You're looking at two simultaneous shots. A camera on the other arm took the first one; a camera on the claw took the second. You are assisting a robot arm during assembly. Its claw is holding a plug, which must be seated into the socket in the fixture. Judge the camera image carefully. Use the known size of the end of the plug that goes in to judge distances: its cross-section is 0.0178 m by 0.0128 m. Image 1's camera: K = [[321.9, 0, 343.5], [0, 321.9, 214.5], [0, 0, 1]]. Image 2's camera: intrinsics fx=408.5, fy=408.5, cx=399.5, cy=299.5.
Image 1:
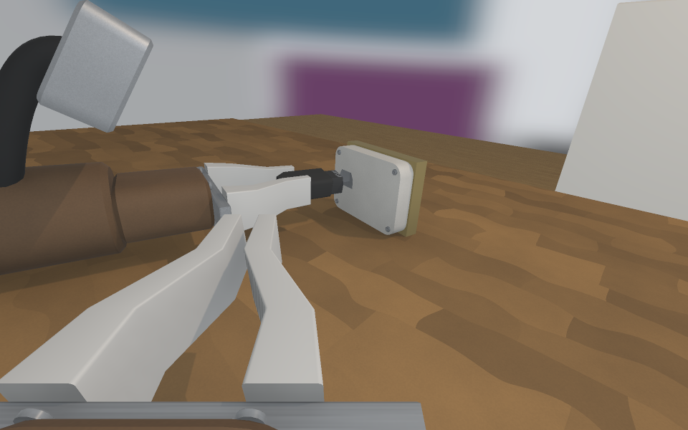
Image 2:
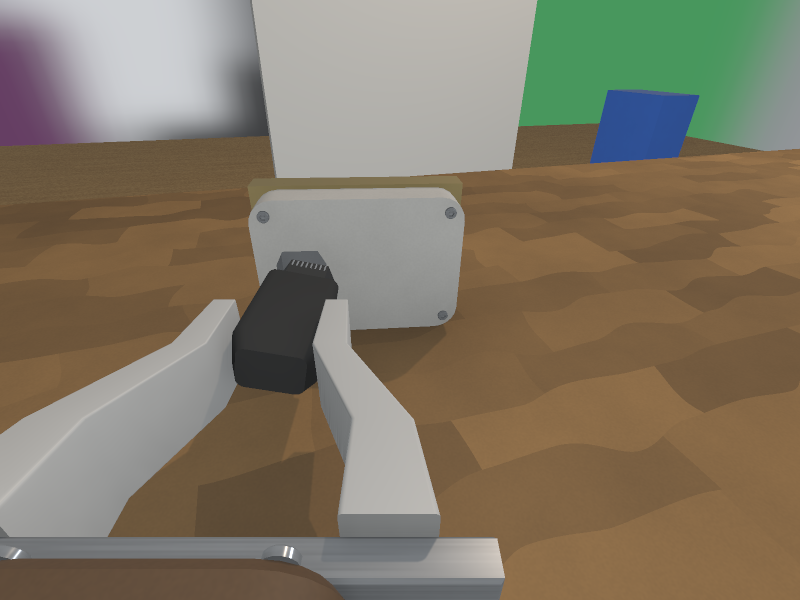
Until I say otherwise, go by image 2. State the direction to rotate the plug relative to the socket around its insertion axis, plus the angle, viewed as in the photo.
counterclockwise, 11°
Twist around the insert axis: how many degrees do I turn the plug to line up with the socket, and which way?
11°, counterclockwise
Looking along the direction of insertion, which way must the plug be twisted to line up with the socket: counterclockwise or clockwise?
counterclockwise
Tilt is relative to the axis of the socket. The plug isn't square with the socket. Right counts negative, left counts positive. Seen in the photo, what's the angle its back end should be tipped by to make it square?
-6°
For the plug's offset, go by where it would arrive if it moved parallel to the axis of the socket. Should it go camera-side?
No.
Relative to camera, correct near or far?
Far
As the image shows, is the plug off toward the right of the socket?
Yes
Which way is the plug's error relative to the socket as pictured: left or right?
Right
